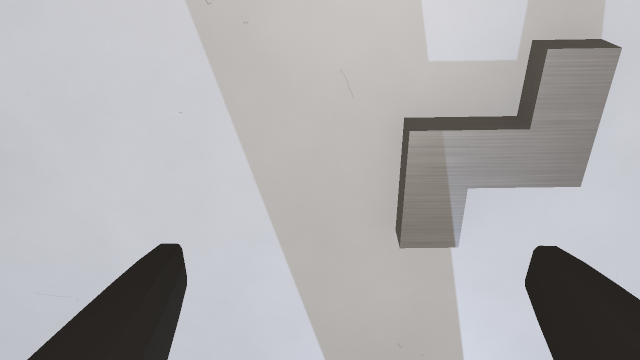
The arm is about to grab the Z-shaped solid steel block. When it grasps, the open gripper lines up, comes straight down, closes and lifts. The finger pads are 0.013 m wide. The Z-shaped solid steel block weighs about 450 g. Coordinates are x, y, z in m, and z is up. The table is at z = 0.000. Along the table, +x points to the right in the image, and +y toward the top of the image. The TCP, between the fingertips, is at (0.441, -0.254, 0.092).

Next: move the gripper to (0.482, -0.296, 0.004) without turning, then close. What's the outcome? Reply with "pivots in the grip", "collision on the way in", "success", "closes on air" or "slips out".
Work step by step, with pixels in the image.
Open fingertips: (330, 212) and (525, 213)
Their height above the table: 0.004 m
Way in: clear.
The fingers overlap it by 0.011 m from their tips.
Width at the pads: 0.027 m
Once gripped, the pads press on it head-on.
Weight: about 450 g
Center of mass: (492, 152), 0.041 m horizontally from the middle of where it's gripped
The pads can hold that.
Answer: success
